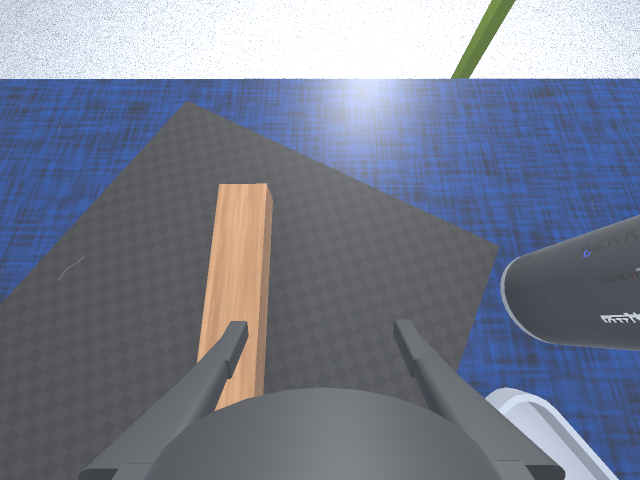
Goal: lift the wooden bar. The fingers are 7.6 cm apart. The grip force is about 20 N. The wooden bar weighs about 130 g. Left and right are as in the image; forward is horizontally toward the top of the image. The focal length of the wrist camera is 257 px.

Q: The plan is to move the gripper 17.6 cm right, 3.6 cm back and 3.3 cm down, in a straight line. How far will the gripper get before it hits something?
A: All the way

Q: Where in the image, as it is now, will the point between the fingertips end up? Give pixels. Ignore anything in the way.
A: (614, 391)

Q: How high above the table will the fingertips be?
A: 4.3 cm
